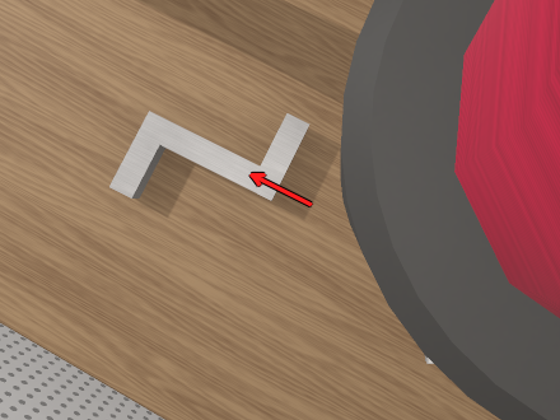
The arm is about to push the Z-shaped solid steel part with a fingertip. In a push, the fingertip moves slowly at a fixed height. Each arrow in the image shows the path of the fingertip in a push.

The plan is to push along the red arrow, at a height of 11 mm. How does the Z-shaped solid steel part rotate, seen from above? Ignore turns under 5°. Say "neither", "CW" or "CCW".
neither
